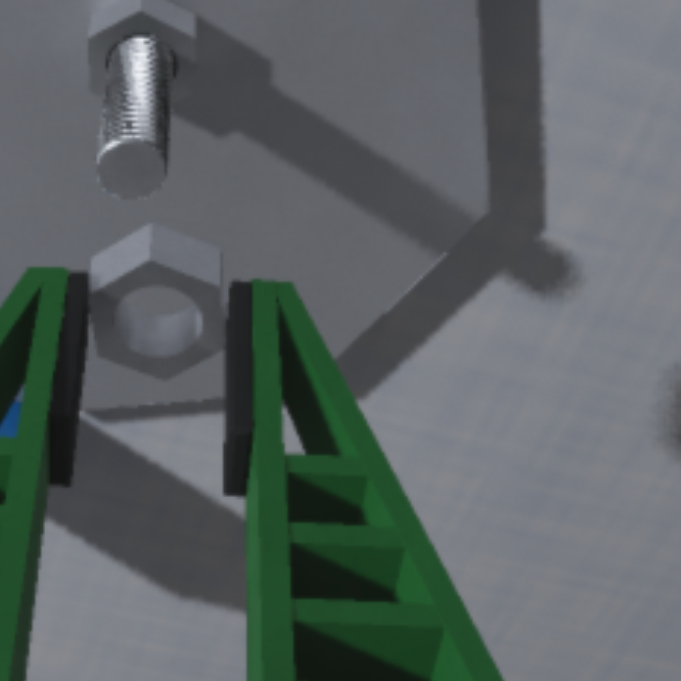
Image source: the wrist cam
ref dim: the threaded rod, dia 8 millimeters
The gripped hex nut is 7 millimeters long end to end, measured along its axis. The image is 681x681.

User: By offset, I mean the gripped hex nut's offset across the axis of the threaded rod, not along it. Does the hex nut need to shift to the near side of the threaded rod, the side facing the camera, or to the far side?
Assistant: near

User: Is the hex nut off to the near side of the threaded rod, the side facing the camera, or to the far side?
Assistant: far
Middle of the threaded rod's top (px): [130, 170]
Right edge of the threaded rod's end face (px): [166, 173]
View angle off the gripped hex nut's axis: 35.5°
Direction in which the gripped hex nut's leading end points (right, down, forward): [0.03, -0.62, 0.78]
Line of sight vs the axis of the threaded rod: 31.3°
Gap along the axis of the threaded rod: 15.0 mm
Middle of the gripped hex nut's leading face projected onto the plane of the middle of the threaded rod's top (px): [165, 202]
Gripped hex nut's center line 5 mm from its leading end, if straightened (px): [158, 311]
